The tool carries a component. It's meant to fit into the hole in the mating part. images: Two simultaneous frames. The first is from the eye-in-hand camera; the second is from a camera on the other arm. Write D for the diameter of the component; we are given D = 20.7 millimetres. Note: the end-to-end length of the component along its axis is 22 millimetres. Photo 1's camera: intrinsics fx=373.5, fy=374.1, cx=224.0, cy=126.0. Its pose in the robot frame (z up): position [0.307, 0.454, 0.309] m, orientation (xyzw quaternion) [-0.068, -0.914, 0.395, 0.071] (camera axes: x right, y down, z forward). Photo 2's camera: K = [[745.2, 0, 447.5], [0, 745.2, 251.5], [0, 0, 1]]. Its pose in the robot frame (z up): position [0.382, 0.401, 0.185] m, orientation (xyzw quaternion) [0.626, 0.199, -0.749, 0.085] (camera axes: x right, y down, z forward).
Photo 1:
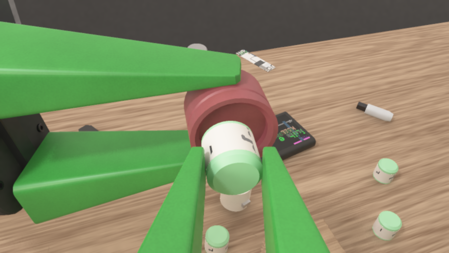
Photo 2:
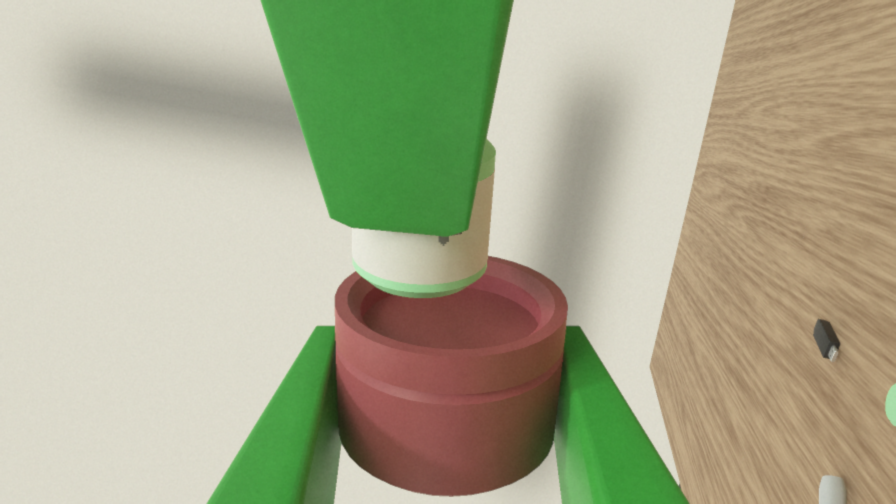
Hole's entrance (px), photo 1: (234, 136)
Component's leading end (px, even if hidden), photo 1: (226, 138)
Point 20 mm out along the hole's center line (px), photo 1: (245, 169)
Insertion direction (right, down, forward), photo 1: [-0.19, -0.61, 0.77]
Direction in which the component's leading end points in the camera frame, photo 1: [-0.15, -0.63, 0.76]
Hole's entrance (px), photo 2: (451, 296)
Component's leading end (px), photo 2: (419, 272)
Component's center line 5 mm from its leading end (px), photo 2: (420, 242)
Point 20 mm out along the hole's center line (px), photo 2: (455, 179)
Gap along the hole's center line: 6.1 mm
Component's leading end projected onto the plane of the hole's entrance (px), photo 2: (418, 306)
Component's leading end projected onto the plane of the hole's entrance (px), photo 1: (223, 128)
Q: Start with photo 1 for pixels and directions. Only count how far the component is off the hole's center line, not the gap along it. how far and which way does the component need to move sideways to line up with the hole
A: 3.4 mm right
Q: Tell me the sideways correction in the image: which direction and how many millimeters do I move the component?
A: Right, 3.4 mm
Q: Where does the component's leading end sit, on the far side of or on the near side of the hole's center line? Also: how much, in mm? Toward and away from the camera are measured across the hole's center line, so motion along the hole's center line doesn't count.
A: 5.5 mm to the near side
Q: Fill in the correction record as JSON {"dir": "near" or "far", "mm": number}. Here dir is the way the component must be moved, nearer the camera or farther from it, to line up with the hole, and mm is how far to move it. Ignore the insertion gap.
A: {"dir": "far", "mm": 5.5}
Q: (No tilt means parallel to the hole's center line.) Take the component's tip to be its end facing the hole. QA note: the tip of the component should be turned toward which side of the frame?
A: Left
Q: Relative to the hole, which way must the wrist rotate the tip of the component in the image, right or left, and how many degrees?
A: Left, 2 degrees
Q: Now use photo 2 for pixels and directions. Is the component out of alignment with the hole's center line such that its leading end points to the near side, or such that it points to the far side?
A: Far side
